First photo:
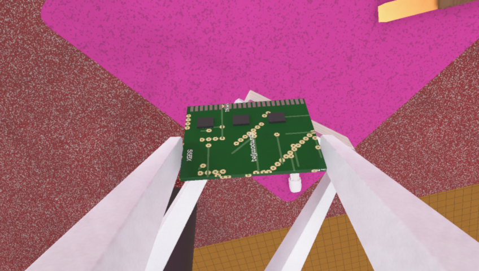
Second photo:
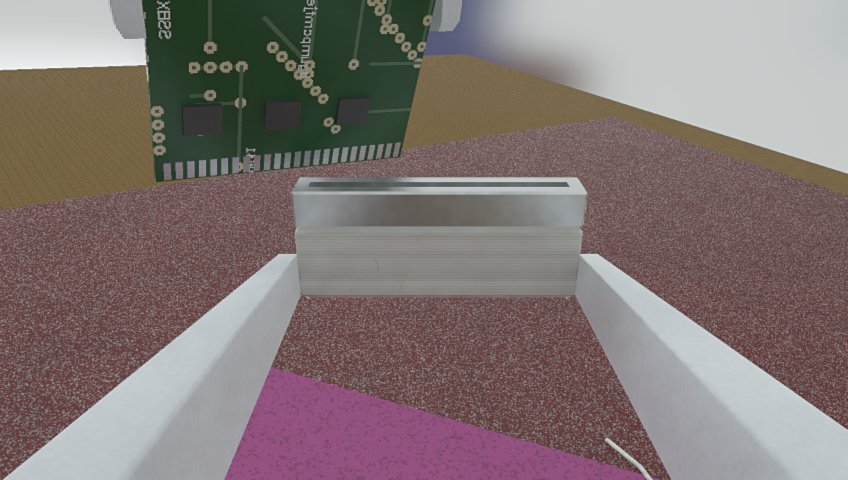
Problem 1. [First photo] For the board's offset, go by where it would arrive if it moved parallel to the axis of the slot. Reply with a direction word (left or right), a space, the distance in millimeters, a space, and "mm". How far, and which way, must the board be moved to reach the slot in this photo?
right 22 mm

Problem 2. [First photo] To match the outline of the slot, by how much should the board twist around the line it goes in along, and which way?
Clockwise, 29.1°.

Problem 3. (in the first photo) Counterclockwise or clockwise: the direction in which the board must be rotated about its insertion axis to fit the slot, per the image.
clockwise

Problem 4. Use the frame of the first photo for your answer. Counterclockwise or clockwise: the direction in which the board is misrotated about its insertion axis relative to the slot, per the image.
counterclockwise

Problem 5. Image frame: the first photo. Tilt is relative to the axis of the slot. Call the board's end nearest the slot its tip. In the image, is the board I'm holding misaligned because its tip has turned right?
No

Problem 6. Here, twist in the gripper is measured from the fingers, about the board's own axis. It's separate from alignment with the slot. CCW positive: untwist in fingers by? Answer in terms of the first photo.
-2.1°

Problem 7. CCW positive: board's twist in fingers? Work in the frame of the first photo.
+2.1°

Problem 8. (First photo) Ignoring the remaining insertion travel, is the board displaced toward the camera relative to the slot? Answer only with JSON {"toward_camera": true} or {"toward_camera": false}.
{"toward_camera": true}

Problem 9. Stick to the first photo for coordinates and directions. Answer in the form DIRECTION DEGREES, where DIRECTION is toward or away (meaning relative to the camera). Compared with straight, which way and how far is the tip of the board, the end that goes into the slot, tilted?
toward 18.3
